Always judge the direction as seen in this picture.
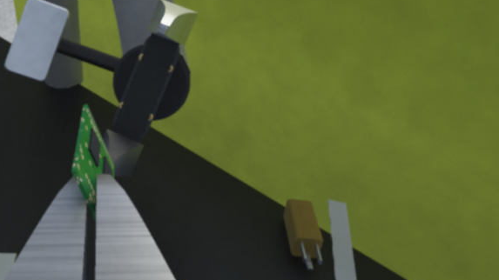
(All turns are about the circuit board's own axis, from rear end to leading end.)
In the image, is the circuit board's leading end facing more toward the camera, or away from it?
Away
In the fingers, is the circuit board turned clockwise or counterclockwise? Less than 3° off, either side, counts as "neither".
Counterclockwise
